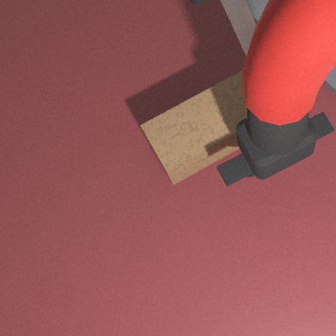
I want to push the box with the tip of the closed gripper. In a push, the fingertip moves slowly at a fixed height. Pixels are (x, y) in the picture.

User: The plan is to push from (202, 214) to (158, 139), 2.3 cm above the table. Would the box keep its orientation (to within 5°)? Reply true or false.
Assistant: false

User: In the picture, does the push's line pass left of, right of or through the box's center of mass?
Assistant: Left of it

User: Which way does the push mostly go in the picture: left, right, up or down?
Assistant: up
